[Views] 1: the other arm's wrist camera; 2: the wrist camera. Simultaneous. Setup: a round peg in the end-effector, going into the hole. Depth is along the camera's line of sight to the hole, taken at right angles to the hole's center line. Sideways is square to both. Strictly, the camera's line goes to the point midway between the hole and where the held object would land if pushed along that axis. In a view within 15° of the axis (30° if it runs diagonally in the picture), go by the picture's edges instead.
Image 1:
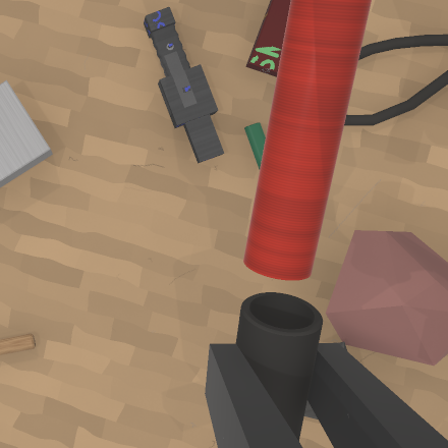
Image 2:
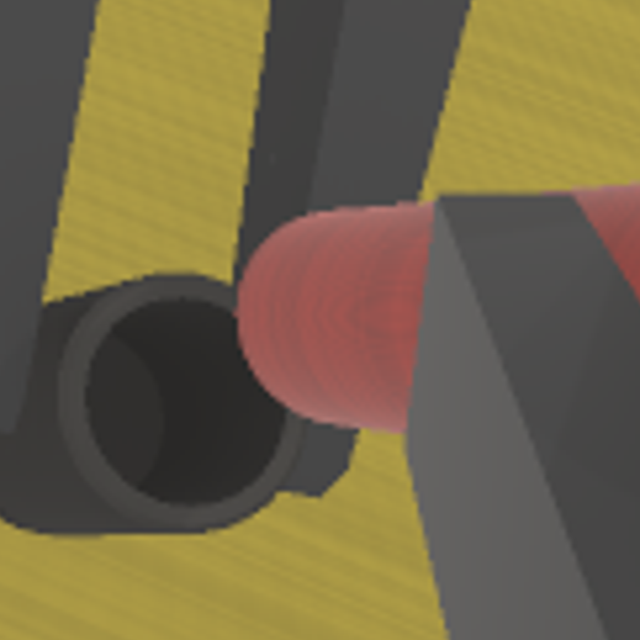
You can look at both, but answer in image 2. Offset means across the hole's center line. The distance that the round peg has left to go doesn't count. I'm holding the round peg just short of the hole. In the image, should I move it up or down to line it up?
down
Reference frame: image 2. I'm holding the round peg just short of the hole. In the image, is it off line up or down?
up
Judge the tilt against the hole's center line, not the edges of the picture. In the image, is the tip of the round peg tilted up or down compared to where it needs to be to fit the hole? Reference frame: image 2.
up
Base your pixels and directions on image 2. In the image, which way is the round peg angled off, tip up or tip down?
Tip up
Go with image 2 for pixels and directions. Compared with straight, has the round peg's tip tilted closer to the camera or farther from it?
Farther from the camera.
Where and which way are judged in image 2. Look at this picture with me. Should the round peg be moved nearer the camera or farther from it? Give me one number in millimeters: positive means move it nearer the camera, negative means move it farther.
+4.9 mm
